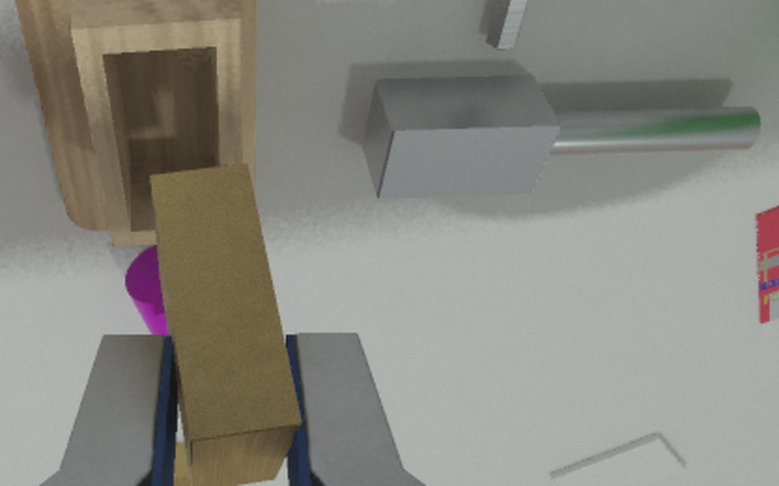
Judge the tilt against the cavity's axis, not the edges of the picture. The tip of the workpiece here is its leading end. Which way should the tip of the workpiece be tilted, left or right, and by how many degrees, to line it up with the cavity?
Right, 5 degrees
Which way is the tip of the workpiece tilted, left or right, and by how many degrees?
Left, 5 degrees
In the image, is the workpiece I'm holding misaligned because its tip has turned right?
No
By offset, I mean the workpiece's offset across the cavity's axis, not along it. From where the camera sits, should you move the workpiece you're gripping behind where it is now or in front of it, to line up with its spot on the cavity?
In front
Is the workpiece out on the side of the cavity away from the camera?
Yes
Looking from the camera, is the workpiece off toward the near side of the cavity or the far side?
Far side
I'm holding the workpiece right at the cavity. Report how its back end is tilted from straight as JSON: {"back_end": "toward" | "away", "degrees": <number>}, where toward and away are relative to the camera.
{"back_end": "away", "degrees": 17}
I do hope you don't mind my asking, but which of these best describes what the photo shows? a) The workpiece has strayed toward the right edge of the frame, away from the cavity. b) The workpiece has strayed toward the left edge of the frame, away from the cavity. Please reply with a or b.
a
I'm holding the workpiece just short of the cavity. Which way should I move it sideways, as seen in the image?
Left.
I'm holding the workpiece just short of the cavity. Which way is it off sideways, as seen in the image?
Right.
